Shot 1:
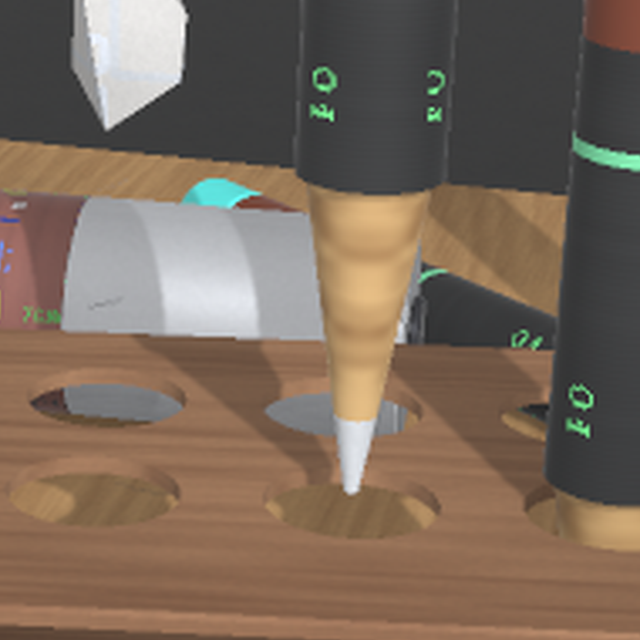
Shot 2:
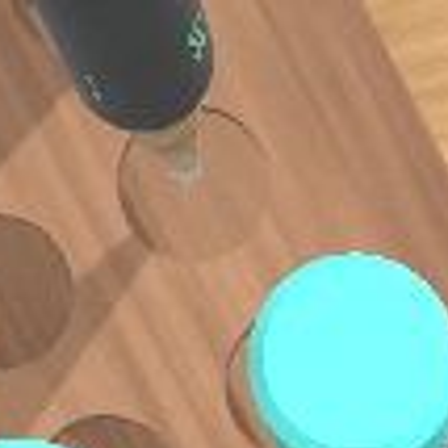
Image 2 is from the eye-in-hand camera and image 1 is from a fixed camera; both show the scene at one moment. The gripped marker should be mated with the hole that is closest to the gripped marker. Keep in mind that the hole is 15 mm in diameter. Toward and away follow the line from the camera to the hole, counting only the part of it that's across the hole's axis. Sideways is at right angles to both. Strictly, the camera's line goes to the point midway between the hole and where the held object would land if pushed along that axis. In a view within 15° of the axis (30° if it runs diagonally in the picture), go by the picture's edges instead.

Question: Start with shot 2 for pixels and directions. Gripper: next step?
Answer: It's lined up and straight, so guide it straight in.
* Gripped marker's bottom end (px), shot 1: (350, 490)
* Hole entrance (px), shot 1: (351, 501)
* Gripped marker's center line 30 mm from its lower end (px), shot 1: (371, 147)
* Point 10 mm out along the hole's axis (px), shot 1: (358, 391)
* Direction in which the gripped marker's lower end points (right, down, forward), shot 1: [-0.01, 0.94, 0.34]
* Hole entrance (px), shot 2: (192, 183)
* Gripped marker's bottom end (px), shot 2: (191, 180)
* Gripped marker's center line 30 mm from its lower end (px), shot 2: (136, 44)
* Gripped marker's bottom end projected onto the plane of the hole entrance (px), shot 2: (192, 184)
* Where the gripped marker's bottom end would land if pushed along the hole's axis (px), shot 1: (350, 501)
